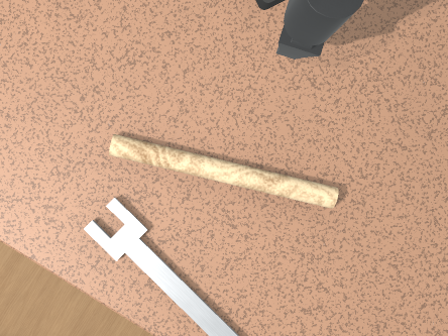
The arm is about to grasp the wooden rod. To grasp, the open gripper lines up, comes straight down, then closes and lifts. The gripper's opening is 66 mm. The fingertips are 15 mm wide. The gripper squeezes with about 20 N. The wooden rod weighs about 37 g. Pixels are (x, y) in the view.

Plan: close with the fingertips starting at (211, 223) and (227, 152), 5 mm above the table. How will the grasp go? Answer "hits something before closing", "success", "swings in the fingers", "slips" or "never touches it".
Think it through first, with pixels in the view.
Way in: clear.
The fingers overlap it by 15 mm from their tips.
Width at the pads: 19 mm
Once gripped, the pads press on it head-on.
Weight: about 37 g
Center of mass: (222, 171), 1 mm horizontally from the middle of where it's gripped
The pads can hold that.
Answer: success
